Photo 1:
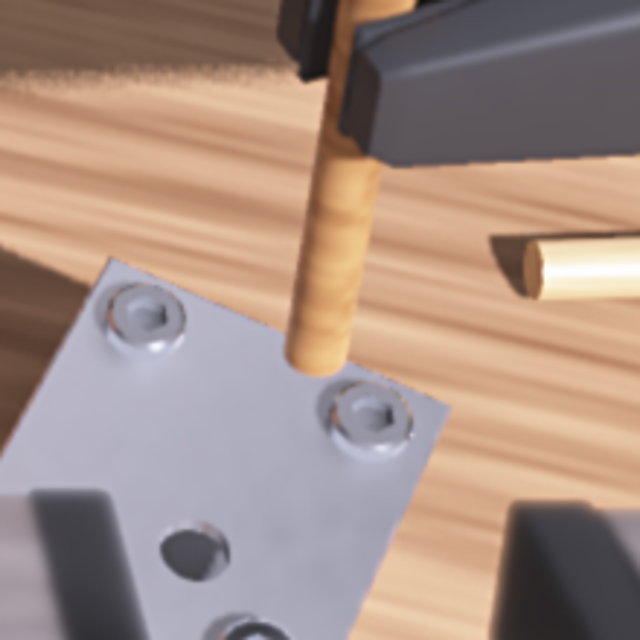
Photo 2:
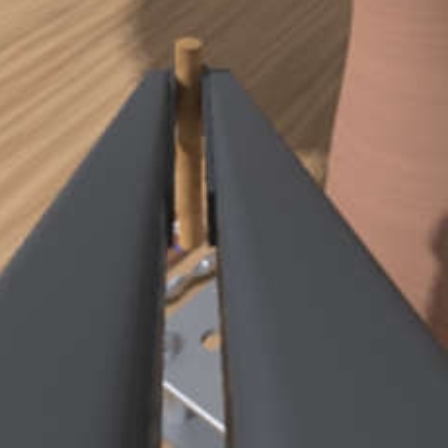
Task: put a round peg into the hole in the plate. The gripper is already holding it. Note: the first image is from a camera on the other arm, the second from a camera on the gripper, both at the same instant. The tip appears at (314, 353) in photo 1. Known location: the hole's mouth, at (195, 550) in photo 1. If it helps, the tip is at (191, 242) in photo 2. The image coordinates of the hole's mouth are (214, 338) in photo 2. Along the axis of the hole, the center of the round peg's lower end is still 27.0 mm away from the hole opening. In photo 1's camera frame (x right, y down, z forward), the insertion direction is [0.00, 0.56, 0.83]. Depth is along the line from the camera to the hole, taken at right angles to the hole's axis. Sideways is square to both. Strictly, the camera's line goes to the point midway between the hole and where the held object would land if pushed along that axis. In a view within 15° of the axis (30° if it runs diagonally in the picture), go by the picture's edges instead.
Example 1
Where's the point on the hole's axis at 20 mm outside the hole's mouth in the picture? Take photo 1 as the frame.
(238, 423)
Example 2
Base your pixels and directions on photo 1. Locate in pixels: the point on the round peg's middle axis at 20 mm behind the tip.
(349, 154)
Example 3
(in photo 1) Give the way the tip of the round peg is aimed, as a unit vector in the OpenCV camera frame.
[0.06, 0.69, 0.72]
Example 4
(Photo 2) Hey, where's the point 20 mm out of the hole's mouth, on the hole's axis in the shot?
(196, 256)
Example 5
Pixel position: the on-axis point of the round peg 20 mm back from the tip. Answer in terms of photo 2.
(189, 146)
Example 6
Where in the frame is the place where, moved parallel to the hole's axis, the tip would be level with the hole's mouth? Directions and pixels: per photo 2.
(216, 356)
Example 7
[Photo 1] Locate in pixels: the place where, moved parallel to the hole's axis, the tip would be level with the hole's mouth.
(247, 530)
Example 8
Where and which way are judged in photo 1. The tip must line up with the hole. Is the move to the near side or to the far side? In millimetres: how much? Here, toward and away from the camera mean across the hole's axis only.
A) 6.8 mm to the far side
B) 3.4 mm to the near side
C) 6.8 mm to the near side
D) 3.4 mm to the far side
B
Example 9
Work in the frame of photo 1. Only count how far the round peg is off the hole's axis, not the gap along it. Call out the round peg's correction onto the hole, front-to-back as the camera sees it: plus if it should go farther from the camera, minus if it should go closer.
-3.4 mm
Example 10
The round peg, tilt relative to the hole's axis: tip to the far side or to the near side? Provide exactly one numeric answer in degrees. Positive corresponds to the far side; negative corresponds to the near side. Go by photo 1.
-7
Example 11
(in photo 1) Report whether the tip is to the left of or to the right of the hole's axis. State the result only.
right
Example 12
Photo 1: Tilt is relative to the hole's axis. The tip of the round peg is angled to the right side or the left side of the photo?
It is angled to the right side.
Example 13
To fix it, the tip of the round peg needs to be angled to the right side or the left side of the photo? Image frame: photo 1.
It needs to be angled to the left side.
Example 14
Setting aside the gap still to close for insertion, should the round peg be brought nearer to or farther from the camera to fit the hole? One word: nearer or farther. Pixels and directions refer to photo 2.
farther
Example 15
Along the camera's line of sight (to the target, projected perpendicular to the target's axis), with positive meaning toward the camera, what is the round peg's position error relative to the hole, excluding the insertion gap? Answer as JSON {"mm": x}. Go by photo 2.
{"mm": 4.7}
